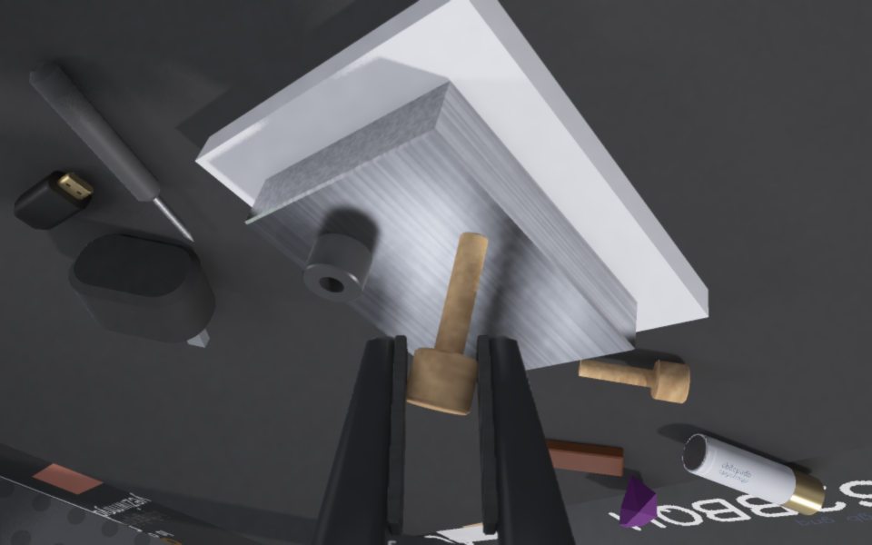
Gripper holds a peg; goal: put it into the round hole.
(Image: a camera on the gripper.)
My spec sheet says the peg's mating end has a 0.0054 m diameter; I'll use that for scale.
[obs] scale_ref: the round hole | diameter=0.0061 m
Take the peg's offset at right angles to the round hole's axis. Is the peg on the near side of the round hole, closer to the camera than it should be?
Yes
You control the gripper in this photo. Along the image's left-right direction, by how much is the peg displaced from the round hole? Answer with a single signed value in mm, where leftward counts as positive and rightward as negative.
-25.4 mm
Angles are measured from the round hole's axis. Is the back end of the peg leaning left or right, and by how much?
Right, 3°
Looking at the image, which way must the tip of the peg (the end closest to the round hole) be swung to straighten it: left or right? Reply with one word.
right
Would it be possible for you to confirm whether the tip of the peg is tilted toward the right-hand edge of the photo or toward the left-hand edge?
It is tilted toward the left-hand edge.
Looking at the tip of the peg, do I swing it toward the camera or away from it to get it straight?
Away
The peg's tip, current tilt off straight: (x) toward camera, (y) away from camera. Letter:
x
